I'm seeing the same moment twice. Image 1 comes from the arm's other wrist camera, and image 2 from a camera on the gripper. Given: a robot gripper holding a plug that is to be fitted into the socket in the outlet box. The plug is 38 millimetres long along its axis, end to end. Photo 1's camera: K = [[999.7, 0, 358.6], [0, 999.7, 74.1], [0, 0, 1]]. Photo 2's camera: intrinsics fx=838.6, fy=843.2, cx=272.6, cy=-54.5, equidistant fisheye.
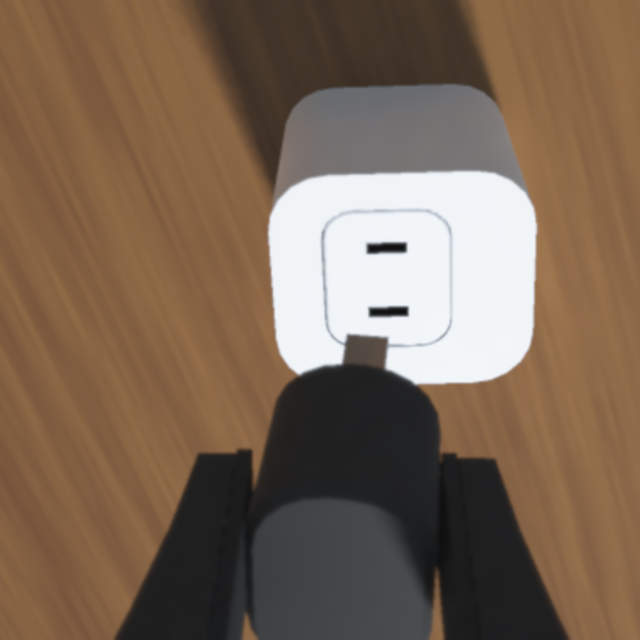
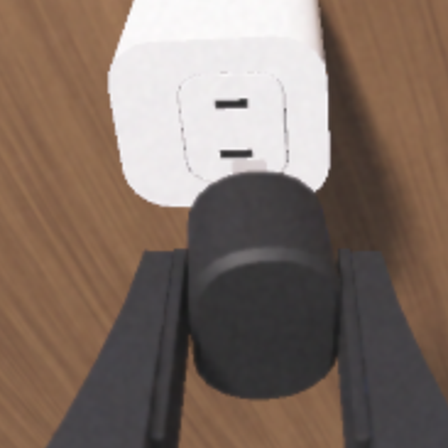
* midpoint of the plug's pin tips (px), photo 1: (366, 371)
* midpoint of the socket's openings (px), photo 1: (387, 280)
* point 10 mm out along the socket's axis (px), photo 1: (389, 314)
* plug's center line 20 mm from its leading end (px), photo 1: (353, 473)
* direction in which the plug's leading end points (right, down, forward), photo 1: [0.10, -0.40, 0.91]
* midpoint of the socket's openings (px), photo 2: (234, 129)
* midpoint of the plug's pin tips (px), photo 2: (248, 190)
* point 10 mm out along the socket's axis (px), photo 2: (232, 157)
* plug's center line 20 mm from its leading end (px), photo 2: (257, 258)
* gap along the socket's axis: 2.28 cm
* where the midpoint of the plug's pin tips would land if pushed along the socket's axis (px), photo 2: (251, 123)
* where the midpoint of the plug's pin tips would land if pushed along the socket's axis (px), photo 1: (365, 287)
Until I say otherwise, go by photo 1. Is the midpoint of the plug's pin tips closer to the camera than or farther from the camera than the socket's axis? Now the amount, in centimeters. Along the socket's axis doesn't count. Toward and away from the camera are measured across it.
0.14 cm farther
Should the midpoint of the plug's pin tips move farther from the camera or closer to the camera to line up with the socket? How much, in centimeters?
0.14 cm closer
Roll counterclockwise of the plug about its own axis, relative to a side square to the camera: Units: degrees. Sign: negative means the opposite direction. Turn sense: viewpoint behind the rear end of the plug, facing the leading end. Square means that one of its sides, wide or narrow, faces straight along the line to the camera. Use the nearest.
5
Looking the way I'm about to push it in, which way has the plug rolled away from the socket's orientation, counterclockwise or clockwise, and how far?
Clockwise, 3°.
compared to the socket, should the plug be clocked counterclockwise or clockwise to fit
counterclockwise
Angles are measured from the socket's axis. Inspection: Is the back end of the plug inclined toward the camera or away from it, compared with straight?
The back end is inclined 3° away from the camera.
